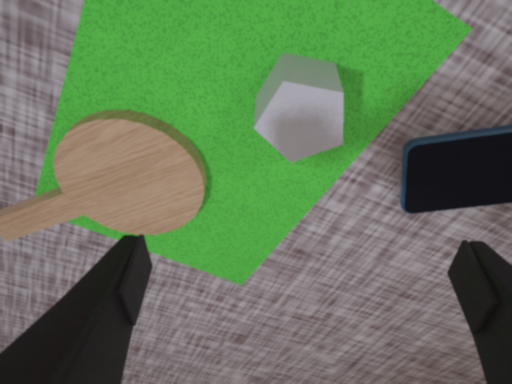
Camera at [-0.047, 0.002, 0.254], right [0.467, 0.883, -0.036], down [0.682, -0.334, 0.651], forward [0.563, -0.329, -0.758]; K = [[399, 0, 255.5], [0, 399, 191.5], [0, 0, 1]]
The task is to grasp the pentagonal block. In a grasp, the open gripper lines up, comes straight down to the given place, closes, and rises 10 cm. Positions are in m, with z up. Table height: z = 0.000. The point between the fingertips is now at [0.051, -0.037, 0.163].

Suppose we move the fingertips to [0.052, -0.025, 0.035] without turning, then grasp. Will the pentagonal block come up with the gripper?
Yes

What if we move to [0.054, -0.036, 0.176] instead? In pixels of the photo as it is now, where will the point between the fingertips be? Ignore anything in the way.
[307, 287]

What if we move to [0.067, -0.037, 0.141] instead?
[312, 233]

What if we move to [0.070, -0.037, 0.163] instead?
[320, 284]
